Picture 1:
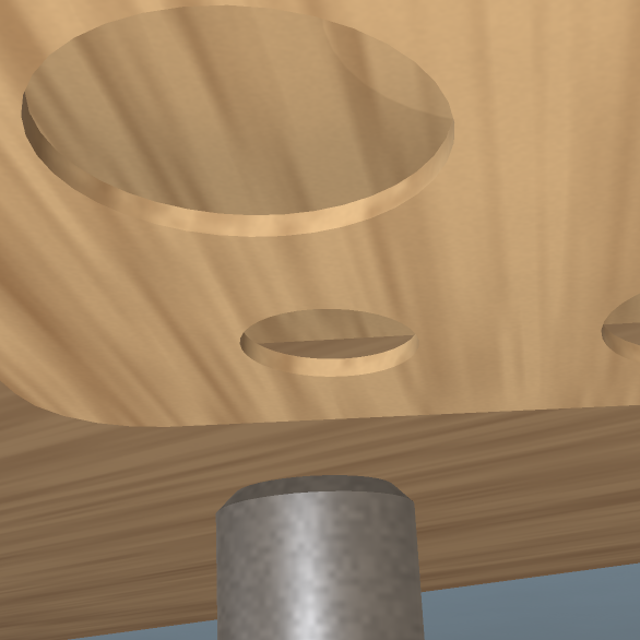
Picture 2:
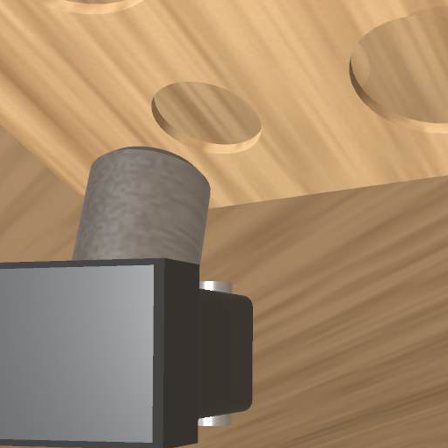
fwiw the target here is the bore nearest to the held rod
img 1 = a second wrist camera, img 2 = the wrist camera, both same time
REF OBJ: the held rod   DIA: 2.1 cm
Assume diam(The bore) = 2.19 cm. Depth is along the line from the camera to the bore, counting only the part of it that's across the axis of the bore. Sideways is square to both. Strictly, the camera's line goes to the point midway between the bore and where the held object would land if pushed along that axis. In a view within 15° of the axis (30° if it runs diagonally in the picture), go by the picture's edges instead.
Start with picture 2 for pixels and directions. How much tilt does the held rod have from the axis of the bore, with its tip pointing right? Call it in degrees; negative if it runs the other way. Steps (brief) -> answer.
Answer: Tip at [152, 173]
10 mm back along its center line: [144, 221]
If it were straight, that would be at [139, 219]
The difference has a component of 5.5 px right
At about 5.96 px/mm, that's 5.5 / 5.96 = 0.9 mm
Its back end leans asin(0.9 / 10) = 5° that way, so its tip points left
Final answer: -5
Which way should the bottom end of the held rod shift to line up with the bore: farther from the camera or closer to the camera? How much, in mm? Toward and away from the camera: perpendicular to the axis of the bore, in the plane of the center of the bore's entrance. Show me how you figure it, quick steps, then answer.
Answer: Picture 2: tip at [152, 173], bore at [206, 119]
Picture 1: tip at [314, 491], bore at [329, 345]
Let g be the gap along the axis, d the offset away from picture 2's camera, and s the offset to the right in picture 2
s ≈ -6.8 mm
In picture 2 it looks 12.0 mm out along the axis: 0.8 g + 0.6 d + 0.01 s = 12.0
In picture 1 it looks -1.4 mm across the axis (right is positive): -0.54 d + 0.84 s = -1.4
Solving: g = 21.1 mm, d = -8.0 mm
Final answer: 8.0 mm farther
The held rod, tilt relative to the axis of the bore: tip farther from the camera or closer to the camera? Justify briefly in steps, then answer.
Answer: Tip at [152, 173]
10 mm back along its center line: [144, 221]
If it were straight, that would be at [139, 219]
The difference has a component of 1.0 px farther from the camera
At about 2.88 px/mm, that's 1.0 / 2.88 = 0.3 mm
Its back end leans asin(0.3 / 10) = 2° that way, so its tip points closer to the camera
Final answer: Closer
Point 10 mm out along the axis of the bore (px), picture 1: [328, 423]
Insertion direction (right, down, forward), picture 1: [0.00, -0.89, 0.45]
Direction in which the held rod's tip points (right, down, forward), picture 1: [-0.06, -0.92, 0.38]
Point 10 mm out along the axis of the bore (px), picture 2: [196, 159]
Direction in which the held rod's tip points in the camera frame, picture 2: [0.04, -0.91, 0.41]
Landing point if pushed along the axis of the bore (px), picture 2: [178, 83]
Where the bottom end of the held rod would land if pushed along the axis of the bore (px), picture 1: [317, 310]
